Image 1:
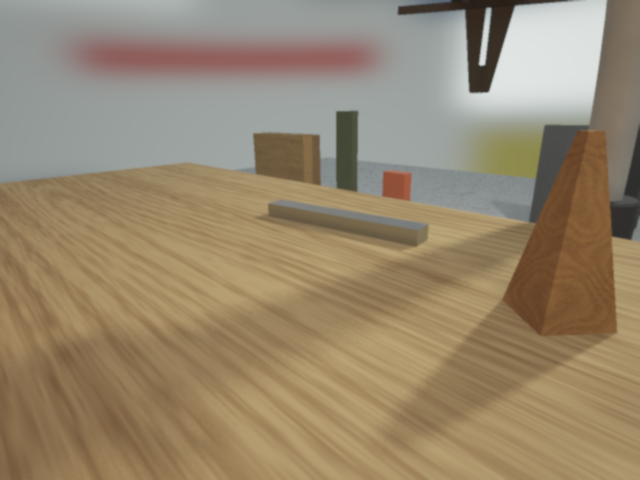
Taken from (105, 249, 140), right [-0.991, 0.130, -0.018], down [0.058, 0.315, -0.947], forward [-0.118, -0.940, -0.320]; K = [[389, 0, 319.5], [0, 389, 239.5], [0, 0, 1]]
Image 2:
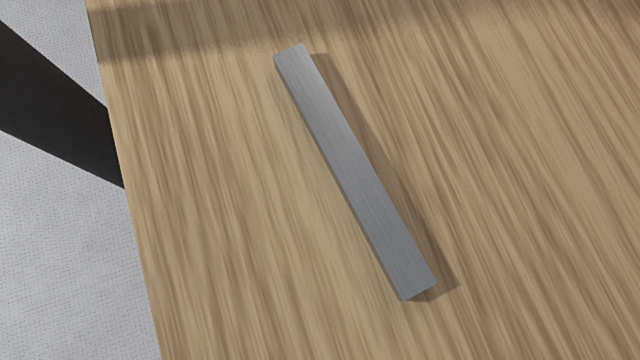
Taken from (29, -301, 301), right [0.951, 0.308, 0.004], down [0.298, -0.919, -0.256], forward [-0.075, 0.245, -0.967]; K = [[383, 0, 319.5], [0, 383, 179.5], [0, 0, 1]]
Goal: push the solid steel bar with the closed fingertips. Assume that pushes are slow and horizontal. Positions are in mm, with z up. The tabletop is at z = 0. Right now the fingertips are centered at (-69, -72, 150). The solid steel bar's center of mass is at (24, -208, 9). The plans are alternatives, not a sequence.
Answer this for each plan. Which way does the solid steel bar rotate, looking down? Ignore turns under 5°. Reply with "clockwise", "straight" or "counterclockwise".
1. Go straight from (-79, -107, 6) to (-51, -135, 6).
straight
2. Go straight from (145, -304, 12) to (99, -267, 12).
straight
